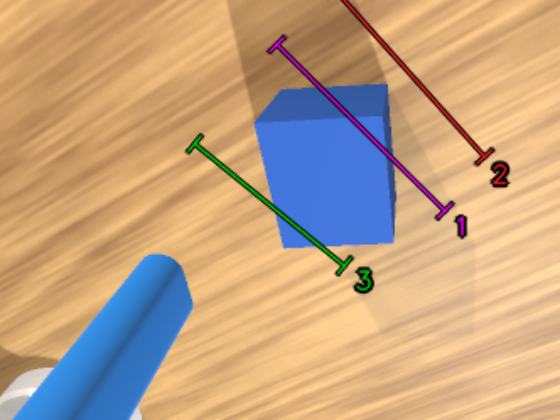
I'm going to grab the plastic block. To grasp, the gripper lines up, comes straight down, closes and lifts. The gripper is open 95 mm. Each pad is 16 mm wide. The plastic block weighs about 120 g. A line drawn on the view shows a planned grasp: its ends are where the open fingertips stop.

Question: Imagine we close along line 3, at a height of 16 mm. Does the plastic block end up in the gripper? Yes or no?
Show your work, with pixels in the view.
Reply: Open fingertips: (194, 143) and (344, 265)
Way in: clear.
The fingers overlap it by 30 mm from their tips.
They only catch its edge, so the first finger pushes it aside.
Answer: No
